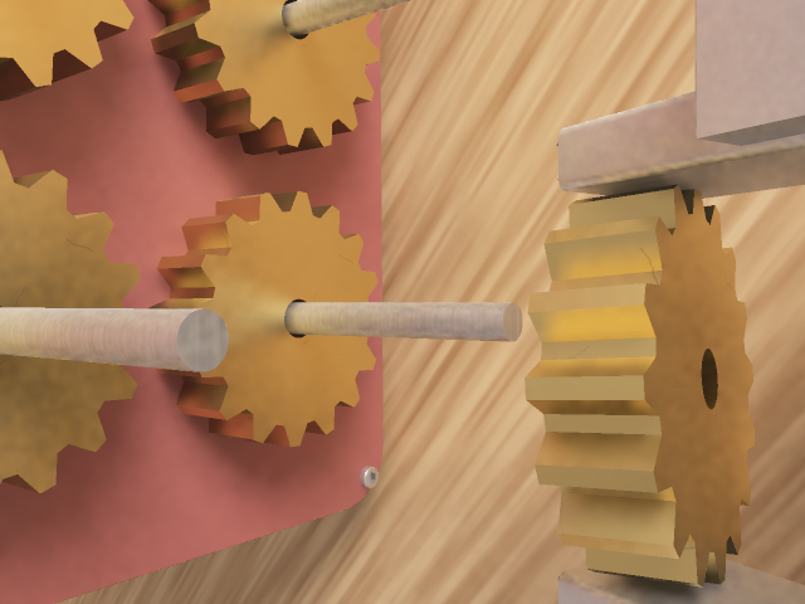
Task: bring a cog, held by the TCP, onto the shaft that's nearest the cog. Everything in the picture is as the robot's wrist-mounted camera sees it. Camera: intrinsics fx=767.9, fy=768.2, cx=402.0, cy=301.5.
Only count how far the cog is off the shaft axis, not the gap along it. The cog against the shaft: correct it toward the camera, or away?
away

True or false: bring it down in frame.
False

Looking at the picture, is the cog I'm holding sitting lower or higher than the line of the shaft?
lower

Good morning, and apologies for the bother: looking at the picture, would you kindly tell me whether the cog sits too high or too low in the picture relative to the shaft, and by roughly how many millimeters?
Too low, by 7 mm

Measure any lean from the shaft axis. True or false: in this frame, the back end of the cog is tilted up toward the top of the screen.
True

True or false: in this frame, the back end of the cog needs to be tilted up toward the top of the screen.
False

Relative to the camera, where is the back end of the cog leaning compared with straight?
Away from the camera

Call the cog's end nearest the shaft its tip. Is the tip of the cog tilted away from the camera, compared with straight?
No
